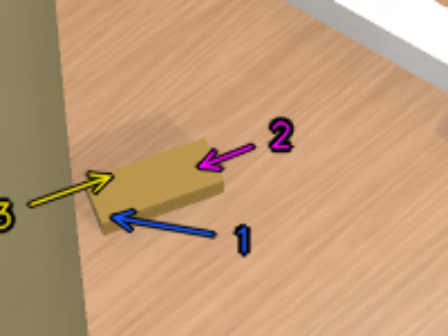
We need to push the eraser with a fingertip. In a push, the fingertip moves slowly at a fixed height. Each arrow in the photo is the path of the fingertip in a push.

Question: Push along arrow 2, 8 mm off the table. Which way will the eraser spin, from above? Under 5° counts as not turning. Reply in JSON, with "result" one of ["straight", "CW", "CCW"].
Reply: {"result": "straight"}

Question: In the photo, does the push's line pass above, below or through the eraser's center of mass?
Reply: Through it

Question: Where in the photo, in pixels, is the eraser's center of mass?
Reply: (154, 186)

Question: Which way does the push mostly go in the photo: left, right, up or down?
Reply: left

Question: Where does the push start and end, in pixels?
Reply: From (252, 146) to (200, 166)
